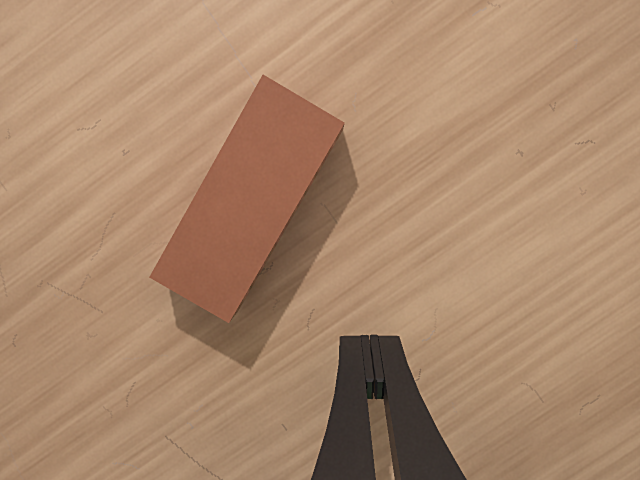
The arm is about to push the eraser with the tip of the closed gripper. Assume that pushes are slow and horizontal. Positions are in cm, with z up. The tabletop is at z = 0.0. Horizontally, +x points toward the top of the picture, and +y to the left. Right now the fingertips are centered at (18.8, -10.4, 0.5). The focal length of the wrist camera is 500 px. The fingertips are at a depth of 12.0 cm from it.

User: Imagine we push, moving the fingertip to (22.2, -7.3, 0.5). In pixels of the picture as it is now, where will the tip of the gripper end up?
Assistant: (240, 203)

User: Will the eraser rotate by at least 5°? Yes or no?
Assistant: Yes
